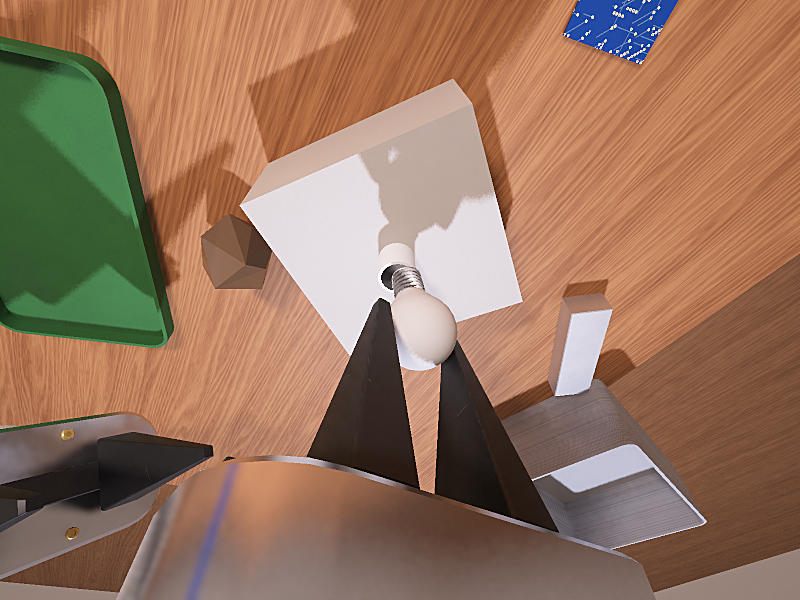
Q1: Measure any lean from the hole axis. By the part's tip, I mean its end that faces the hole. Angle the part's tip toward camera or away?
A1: away
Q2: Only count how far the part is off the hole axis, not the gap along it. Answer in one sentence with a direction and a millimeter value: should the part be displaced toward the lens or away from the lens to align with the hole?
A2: It should be displaced 2.0 mm away from the lens.
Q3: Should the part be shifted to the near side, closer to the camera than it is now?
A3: No
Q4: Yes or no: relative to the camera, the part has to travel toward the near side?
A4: No
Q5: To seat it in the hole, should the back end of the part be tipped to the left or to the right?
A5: left
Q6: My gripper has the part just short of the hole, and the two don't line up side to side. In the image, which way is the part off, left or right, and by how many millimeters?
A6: Right, 4.0 mm
